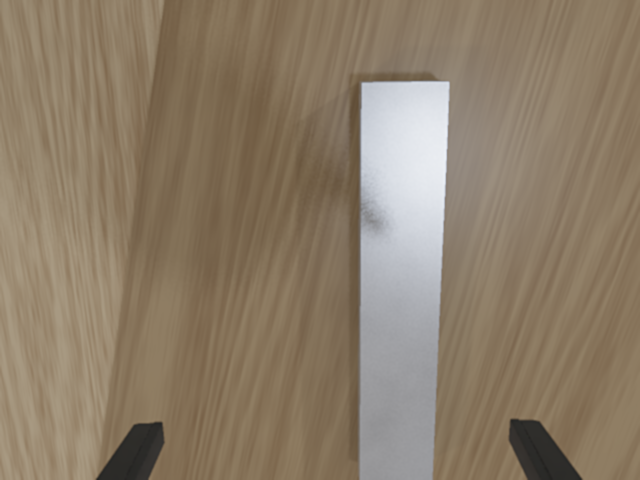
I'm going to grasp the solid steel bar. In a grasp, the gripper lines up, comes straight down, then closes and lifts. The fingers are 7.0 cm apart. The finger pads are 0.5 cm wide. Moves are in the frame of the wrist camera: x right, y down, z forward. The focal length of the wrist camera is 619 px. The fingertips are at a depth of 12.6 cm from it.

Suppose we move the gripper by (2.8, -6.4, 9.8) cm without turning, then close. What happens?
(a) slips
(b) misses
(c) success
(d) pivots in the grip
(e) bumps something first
d

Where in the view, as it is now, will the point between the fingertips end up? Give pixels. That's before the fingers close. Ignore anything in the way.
(406, 169)

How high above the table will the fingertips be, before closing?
1.6 cm
